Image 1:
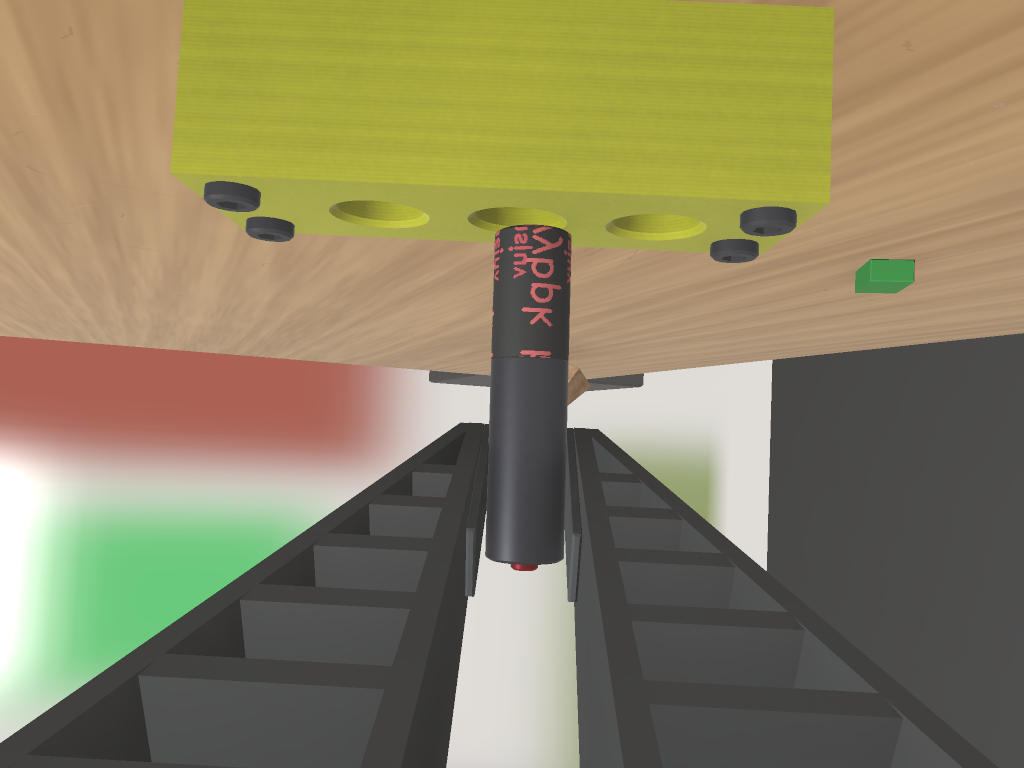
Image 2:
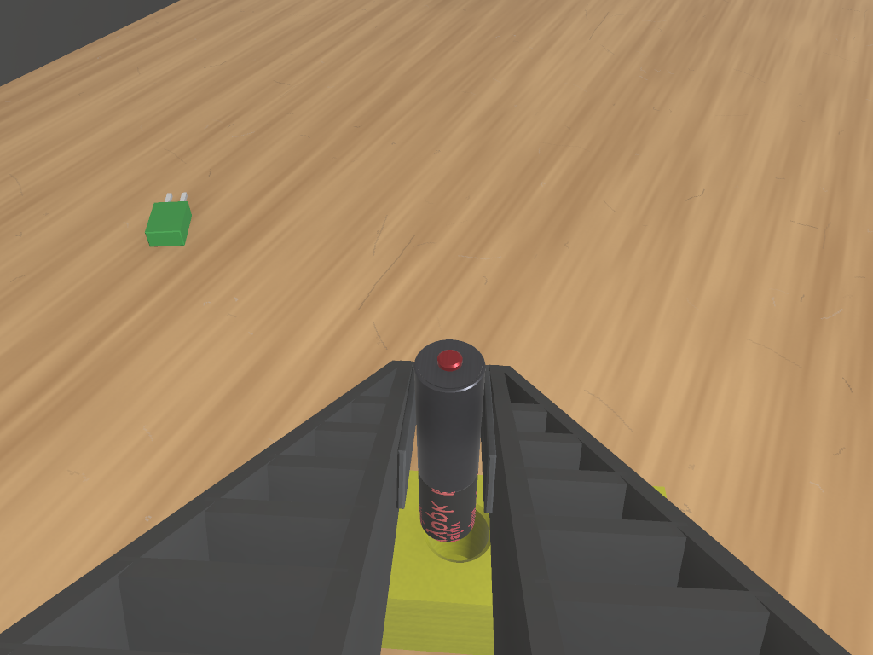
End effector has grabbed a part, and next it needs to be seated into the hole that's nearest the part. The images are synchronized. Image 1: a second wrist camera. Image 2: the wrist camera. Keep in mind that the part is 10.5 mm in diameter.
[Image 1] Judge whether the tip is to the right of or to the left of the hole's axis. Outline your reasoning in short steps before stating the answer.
Tip at (533, 233), hole at (517, 221)
Gap along the axis ≈ 1.1 mm
Pushed straight in, it lands at (533, 225)
Its miss has a component of 16.6 px to the right
Scale that way ≈ 7.37 px/mm
Offset = 16.6 / 7.37 = 2.3 mm
Answer: right
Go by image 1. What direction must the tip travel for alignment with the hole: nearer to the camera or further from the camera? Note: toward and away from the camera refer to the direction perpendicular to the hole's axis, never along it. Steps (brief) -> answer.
Image 1: tip at (533, 233), hole at (517, 221)
Image 2: tip at (447, 517), hole at (458, 529)
Let g be the gap along the axis, d the offset away from image 1's camera, and s the offset to the right in image 1
s ≈ 2.2 mm
In image 1 it looks 1.5 mm out along the axis: 0.96 g + 0.26 d = 1.5
In image 2 it looks 1.9 mm out along the axis: 0.48 g + 0.88 d - 0.02 s = 1.9
Solving: g = 1.1 mm, d = 1.6 mm
Answer: nearer
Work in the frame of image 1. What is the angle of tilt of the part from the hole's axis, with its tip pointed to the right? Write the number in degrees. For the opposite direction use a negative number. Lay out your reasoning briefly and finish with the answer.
Tip at (533, 233)
30 mm back along its center line: (527, 453)
If it were straight, that would be at (522, 453)
The difference has a component of 4.4 px to the right
At about 7.45 px/mm, that's 4.4 / 7.45 = 0.6 mm
Its rear end leans asin(0.6 / 30) = 1° that way, so its tip points to the left
Answer: -1
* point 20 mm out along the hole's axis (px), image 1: (510, 369)
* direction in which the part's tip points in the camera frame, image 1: [0.03, -1.00, 0.07]
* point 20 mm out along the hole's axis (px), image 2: (463, 470)
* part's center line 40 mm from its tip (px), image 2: (449, 381)
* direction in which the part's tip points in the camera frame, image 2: [0.00, 0.71, 0.71]
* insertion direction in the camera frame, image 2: [-0.02, 0.70, 0.71]
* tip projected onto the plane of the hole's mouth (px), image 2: (447, 520)
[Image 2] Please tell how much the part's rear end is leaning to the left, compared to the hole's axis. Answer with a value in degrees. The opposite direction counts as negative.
1
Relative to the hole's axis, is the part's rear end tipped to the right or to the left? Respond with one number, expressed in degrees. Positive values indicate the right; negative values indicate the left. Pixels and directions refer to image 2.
-1
